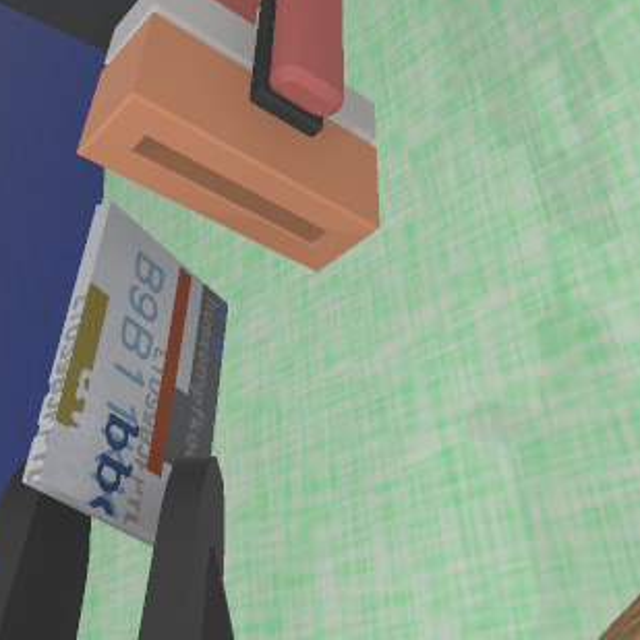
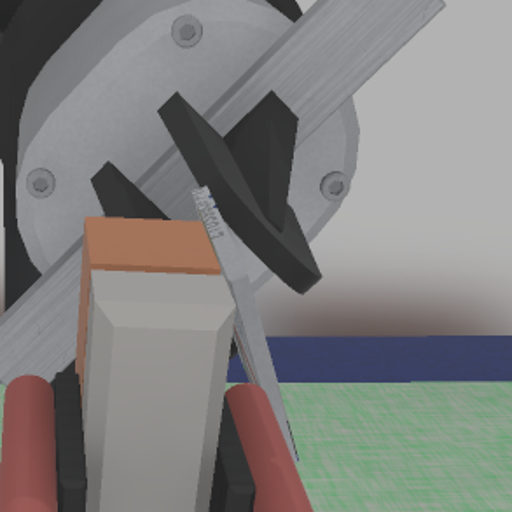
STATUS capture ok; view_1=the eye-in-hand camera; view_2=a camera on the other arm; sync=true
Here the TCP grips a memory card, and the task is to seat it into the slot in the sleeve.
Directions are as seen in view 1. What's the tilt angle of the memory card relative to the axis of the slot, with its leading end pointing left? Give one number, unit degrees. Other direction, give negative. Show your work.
Leading end at (167, 257)
30 mm back along its center line: (122, 504)
If it were straight, that would be at (122, 504)
The difference has a component of 0.0 px right
At about 10.41 px/mm, that's 0.0 / 10.41 = 0.0 mm
Its back end leans asin(0.0 / 30) = 0° that way
=> 0
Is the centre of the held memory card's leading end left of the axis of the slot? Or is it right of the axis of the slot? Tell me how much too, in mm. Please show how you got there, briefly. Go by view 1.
Leading end at (167, 257), slot at (235, 195)
Gap along the axis ≈ 0.2 mm
Pushed straight in, it lands at (167, 256)
Its miss has a component of 57.7 px left
Scale that way ≈ 8.55 px/mm
Offset = 57.7 / 8.55 = 6.7 mm
=> Left, 6.7 mm
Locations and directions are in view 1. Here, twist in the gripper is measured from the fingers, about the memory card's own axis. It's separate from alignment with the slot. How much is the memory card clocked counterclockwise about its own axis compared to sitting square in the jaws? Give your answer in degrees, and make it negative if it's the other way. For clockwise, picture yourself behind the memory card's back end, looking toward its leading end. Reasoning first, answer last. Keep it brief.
Across its leading end, its midline runs from (160, 259) to (174, 255)
Square in the fingers, that would run from (158, 257) to (175, 257)
So it's rolled about 28° counterclockwise
=> 28
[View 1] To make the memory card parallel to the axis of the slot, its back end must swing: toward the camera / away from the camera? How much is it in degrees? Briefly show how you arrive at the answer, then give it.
Leading end at (167, 257)
30 mm back along its center line: (122, 504)
If it were straight, that would be at (122, 504)
The difference has a component of 0.0 px toward the camera
At about 3.83 px/mm, that's 0.0 / 3.83 = 0.0 mm
Its back end leans asin(0.0 / 30) = 0° that way
=> 0°
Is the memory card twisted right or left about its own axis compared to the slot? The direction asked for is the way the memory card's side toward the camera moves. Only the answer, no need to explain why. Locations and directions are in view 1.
Right
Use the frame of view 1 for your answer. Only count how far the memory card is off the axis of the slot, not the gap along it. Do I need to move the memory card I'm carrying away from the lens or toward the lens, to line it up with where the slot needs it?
I need to move it toward the lens.
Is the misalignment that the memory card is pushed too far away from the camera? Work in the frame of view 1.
Yes
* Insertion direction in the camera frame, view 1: [0.00, -0.72, 0.69]
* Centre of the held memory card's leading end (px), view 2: (265, 375)
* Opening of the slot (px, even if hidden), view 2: (129, 367)
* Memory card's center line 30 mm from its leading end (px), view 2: (224, 275)
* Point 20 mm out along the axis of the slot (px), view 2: (117, 297)
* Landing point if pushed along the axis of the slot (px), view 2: (266, 376)
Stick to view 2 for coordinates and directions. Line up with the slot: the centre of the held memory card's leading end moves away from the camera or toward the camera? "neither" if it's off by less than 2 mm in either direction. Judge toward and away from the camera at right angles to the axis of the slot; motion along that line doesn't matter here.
Toward
